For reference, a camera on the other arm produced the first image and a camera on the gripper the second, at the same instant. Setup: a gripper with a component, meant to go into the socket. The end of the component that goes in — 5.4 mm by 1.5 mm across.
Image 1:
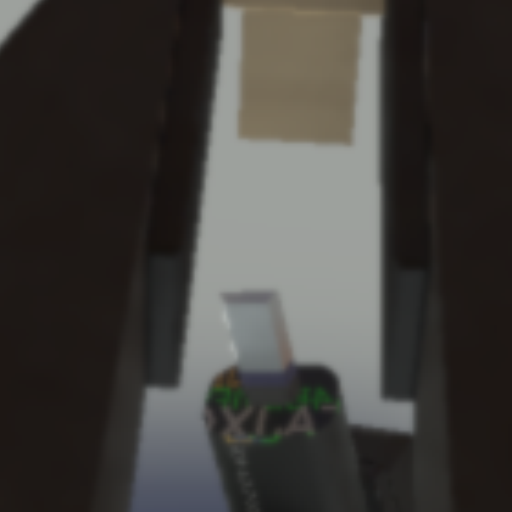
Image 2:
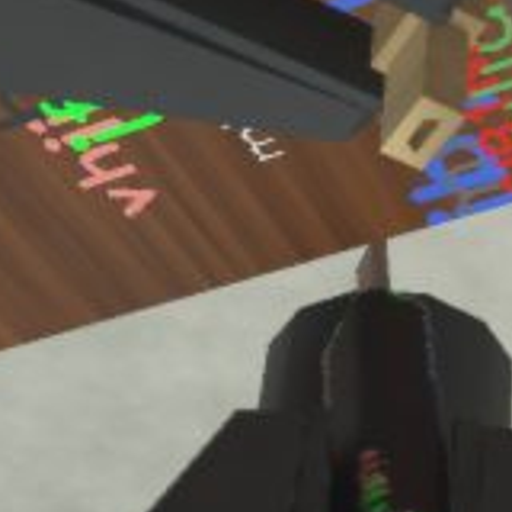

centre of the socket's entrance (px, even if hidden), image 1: [296, 121]
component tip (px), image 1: [246, 297]
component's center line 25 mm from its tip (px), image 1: [293, 489]
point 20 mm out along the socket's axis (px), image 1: [285, 298]
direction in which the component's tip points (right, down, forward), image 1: [-0.15, -0.84, -0.51]
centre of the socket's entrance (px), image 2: [422, 134]
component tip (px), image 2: [369, 256]
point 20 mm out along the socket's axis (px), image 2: [412, 273]
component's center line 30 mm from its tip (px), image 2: [385, 468]
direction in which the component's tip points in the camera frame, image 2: [-0.08, -0.67, 0.73]
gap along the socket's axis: 17 mm
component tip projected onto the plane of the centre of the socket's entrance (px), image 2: [379, 141]
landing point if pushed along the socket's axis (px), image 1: [253, 145]

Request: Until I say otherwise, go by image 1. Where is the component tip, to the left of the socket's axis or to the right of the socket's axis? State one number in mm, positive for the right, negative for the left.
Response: -3

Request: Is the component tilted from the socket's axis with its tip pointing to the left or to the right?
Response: left

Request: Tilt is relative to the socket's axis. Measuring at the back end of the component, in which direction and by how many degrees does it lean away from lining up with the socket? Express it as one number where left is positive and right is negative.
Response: -12°

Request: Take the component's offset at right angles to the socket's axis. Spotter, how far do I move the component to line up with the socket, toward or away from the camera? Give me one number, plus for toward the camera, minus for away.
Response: -3 mm

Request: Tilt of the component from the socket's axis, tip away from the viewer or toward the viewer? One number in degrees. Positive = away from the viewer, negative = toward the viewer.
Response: -1

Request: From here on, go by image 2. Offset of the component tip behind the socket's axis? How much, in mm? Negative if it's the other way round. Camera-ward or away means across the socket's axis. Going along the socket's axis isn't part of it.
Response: 2
